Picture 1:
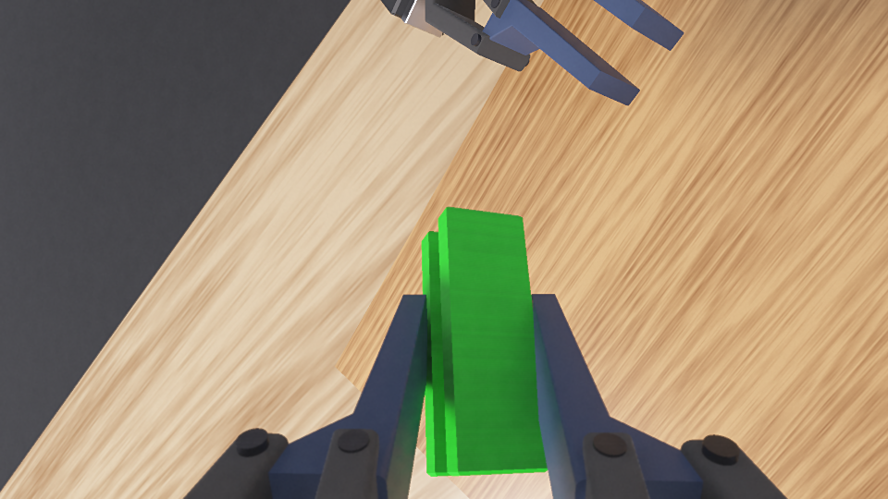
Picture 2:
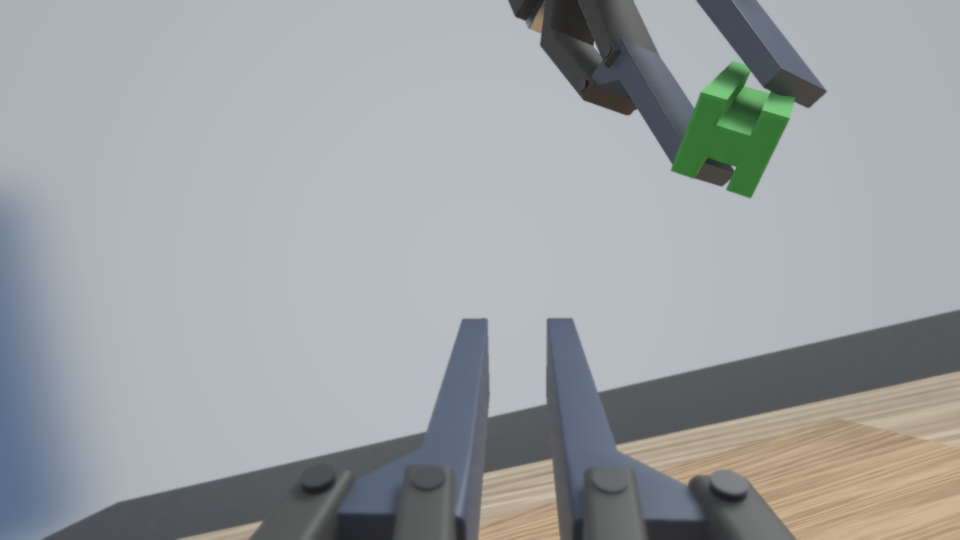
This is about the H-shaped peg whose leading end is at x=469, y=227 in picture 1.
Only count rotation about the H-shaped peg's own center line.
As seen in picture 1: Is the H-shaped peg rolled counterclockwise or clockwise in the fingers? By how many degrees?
Clockwise, 23°
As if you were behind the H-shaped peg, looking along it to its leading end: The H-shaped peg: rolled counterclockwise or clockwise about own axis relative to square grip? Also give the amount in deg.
Clockwise, 23°
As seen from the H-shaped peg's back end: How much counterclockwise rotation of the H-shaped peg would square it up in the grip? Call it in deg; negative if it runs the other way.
23
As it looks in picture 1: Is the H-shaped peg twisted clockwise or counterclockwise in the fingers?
Clockwise
